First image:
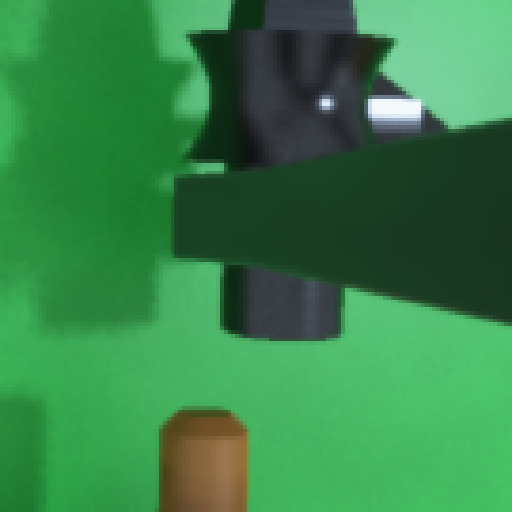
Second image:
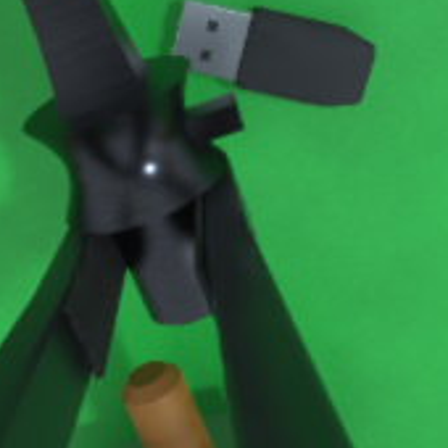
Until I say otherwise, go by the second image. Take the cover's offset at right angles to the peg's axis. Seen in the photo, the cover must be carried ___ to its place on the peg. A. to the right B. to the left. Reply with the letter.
B

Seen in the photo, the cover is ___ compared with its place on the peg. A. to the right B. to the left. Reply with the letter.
A

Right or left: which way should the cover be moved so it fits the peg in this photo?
left

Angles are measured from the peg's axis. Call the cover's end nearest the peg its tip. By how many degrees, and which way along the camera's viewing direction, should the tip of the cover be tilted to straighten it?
2.0° toward the camera

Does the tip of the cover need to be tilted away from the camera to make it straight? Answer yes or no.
no
